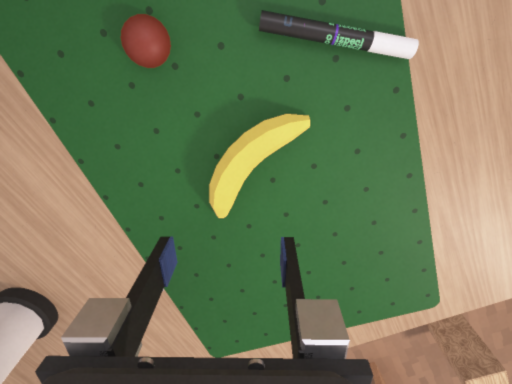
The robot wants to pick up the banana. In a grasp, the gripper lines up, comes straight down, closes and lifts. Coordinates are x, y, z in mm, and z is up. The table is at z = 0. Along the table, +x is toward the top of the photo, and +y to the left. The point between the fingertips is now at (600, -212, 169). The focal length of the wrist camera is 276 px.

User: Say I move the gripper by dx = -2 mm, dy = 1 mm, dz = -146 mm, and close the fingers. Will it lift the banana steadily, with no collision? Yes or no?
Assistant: No

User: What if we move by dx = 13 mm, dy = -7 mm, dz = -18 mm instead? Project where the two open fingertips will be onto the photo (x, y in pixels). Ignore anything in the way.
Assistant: (193, 212) and (291, 212)

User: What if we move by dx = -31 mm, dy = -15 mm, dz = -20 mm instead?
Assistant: (212, 268) and (299, 268)
